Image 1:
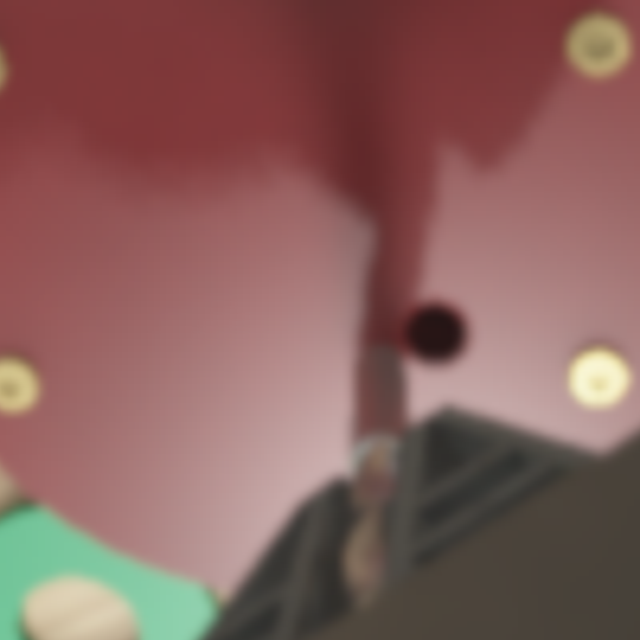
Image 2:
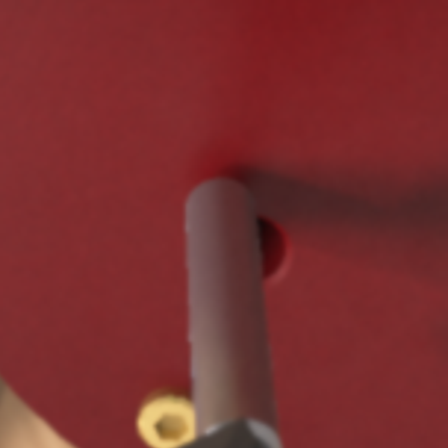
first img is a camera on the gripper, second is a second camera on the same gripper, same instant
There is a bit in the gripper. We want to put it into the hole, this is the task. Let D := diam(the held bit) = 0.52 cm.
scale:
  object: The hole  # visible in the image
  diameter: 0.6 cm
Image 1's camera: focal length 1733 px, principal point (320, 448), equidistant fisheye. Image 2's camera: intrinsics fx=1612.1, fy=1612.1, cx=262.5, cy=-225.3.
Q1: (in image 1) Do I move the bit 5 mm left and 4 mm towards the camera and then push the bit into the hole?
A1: Not yet. That move goes the wrong way. Swing the bit's back end 3.3 degrees left and 4.1 degrees away from the camera, pivoting on its leading end. Shift the bit 5 mm right and 4 mm towards the camera. Then slide it straight in.
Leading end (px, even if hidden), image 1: (379, 371)
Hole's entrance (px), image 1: (434, 334)
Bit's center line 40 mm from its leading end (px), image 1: (383, 538)
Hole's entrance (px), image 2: (248, 253)
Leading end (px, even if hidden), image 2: (220, 204)
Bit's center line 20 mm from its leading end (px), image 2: (233, 387)
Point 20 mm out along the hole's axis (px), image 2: (250, 421)
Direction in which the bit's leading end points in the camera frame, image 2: [-0.07, -0.34, 0.94]
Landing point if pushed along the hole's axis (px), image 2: (220, 190)
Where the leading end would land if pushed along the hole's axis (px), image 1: (381, 363)
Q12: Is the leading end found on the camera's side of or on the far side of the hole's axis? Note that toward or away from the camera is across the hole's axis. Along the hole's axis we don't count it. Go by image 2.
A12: Camera's side
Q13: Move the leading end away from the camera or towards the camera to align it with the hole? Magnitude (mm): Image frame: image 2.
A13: Away, 5 mm
